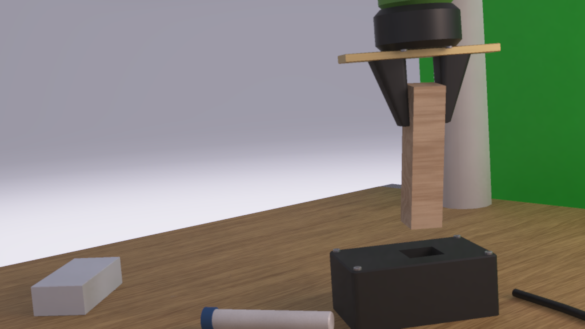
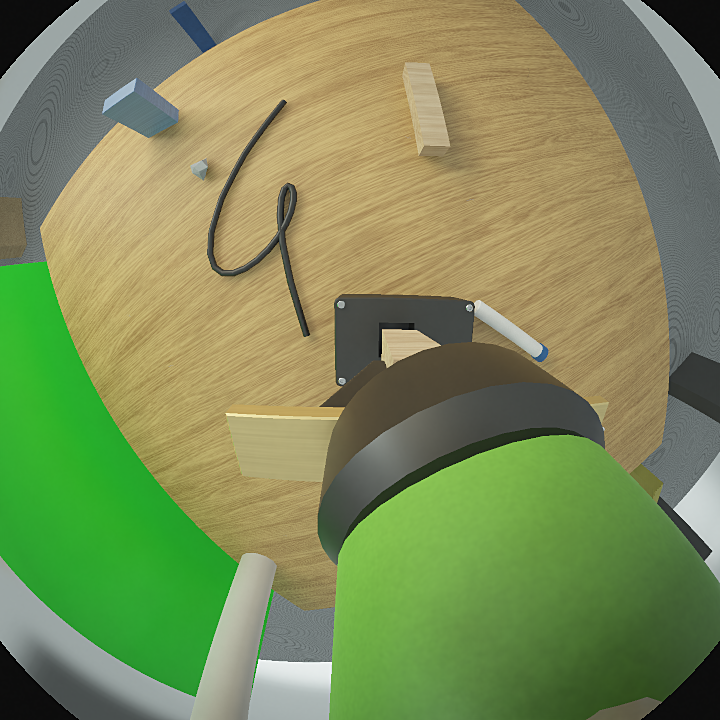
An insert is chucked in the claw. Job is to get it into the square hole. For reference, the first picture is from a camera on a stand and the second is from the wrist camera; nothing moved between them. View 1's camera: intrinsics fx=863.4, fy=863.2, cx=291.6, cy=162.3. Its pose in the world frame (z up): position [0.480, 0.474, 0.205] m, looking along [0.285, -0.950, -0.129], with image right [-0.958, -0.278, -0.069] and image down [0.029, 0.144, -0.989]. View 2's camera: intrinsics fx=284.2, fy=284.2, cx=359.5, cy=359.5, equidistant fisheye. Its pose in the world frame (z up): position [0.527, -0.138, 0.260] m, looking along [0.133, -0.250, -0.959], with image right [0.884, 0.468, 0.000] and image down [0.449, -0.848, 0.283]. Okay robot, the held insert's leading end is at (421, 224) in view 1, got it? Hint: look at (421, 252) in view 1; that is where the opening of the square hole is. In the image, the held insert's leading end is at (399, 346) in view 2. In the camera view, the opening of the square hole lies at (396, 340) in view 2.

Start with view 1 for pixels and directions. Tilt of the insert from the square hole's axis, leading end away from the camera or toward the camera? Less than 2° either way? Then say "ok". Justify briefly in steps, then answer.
If it were straight, the insert would be seen about 78° from end-on
It's seen about 74° from end-on
Its rear end leans 78 - 74 = 4° toward the camera, so its leading end points away from the camera
Final answer: Away
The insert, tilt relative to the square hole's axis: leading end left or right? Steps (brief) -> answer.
Leading end at (421, 224)
50 mm back along its center line: (422, 159)
If it were straight, that would be at (417, 158)
The difference has a component of 4.7 px right
At about 1.35 px/mm, that's 4.7 / 1.35 = 3.5 mm
Its rear end leans asin(3.5 / 50) = 4° that way, so its leading end points left
Final answer: Left
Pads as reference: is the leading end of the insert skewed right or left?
Left
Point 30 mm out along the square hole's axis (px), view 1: (419, 213)
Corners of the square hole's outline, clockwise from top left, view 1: (398, 250), (432, 246), (445, 254), (410, 258)
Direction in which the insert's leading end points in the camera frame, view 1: [0.01, 0.98, 0.20]
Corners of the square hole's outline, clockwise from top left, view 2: (379, 322), (414, 323), (412, 357), (378, 357)
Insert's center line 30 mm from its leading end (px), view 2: (403, 354)
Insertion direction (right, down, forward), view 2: [0.00, -0.28, 0.96]
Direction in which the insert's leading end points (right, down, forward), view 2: [0.04, -0.20, 0.98]
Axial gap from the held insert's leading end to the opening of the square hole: 21.7 mm
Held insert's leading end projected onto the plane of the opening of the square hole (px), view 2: (395, 340)
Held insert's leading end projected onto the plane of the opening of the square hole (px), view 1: (422, 252)
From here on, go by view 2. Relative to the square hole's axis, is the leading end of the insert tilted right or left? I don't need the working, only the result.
Right
